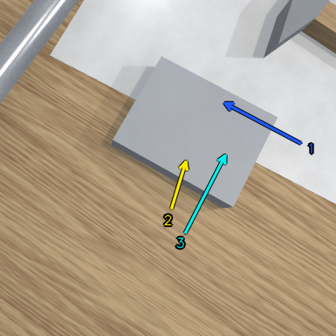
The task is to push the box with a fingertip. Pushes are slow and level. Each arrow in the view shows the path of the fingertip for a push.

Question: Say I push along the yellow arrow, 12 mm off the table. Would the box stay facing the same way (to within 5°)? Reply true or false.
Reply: true
